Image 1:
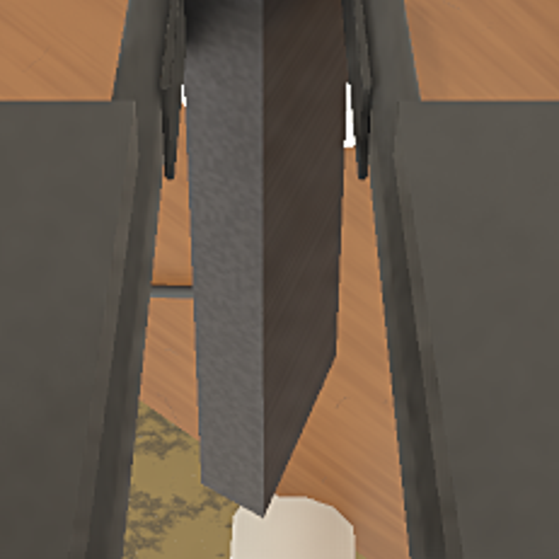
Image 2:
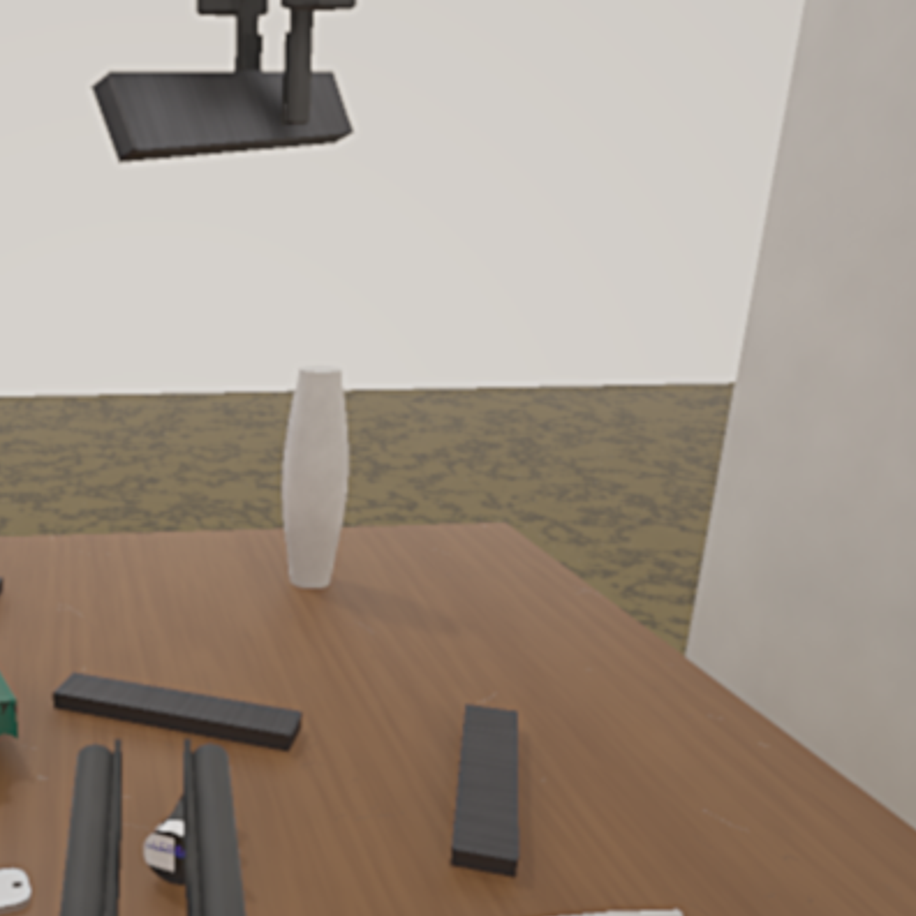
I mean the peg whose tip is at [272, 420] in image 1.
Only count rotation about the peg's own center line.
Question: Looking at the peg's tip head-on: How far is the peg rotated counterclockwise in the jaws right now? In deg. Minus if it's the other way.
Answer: +27

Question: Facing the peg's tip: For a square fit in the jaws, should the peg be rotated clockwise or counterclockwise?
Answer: clockwise

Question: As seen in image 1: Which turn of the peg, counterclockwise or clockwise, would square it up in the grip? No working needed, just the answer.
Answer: counterclockwise

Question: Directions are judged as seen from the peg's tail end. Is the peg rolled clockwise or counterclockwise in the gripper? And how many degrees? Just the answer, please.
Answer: clockwise, 27 deg
